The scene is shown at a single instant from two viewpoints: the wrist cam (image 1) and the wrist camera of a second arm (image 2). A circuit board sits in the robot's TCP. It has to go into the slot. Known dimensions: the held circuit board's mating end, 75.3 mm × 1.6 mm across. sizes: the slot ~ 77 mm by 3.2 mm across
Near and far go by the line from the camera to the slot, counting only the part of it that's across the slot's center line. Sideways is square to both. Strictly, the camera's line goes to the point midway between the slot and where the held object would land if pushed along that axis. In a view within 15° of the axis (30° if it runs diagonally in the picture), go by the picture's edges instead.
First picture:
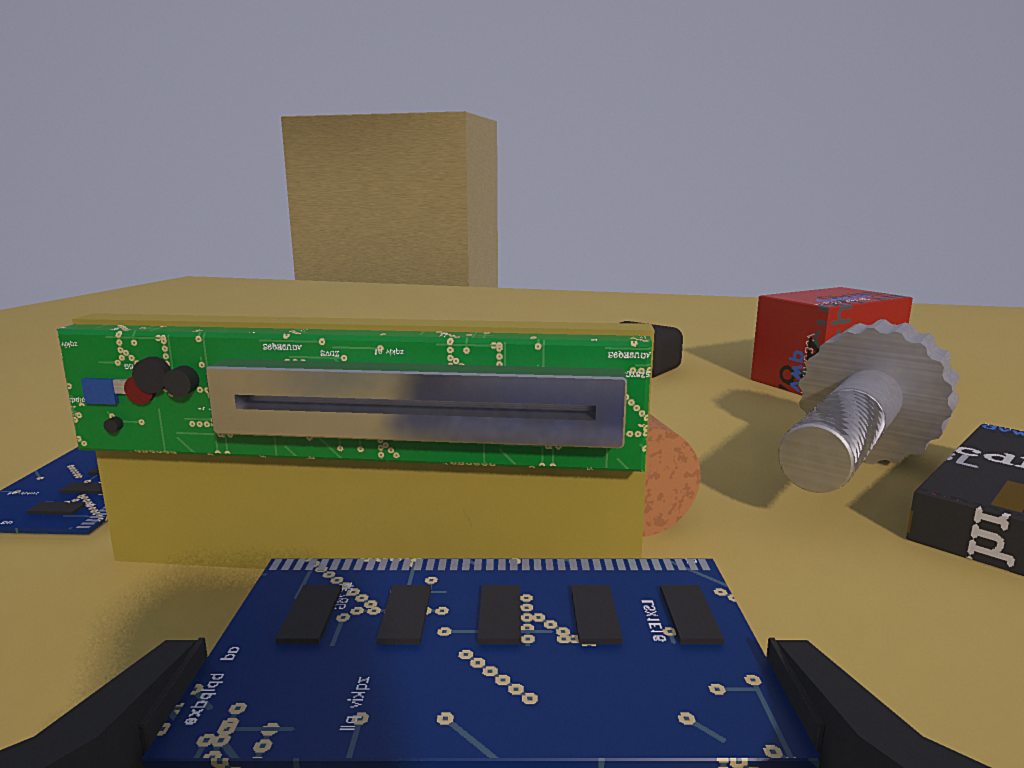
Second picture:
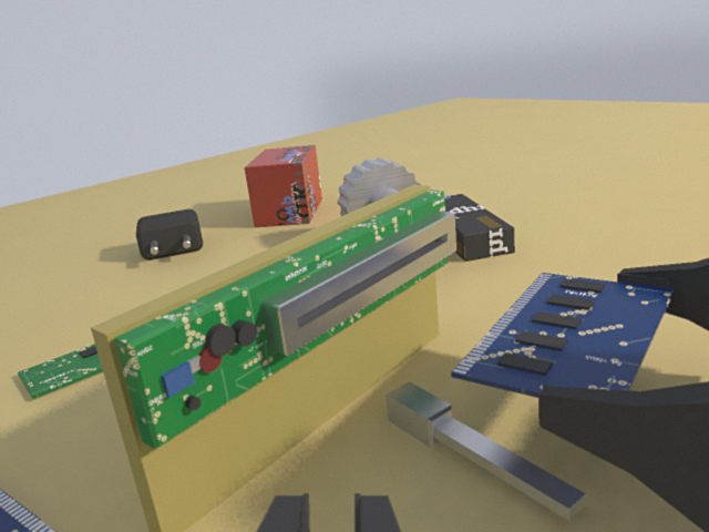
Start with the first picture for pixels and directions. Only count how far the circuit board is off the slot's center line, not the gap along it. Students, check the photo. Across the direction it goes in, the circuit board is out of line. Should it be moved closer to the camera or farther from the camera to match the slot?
Closer
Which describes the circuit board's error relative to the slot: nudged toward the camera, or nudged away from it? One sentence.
It's nudged away from the camera.
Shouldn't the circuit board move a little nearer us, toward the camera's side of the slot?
Yes
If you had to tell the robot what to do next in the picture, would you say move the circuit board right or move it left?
I'd say move it left.
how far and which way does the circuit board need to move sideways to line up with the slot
26 mm left
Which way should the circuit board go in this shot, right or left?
It should go left.
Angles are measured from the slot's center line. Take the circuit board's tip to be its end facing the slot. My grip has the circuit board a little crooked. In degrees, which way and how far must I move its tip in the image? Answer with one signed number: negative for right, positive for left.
-5.1°
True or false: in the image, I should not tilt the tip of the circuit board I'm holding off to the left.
True
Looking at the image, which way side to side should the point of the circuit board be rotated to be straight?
Right
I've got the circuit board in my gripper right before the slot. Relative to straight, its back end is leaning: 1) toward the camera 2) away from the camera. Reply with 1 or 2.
1
